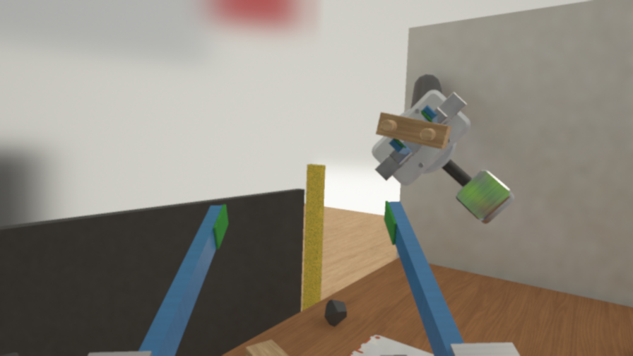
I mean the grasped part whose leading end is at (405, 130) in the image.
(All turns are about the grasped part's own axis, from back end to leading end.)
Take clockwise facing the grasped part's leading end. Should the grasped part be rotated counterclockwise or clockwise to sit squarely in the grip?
clockwise

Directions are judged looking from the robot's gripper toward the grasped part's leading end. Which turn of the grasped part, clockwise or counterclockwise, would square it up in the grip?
counterclockwise

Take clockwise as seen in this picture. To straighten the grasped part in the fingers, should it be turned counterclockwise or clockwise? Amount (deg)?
clockwise, 31 degrees
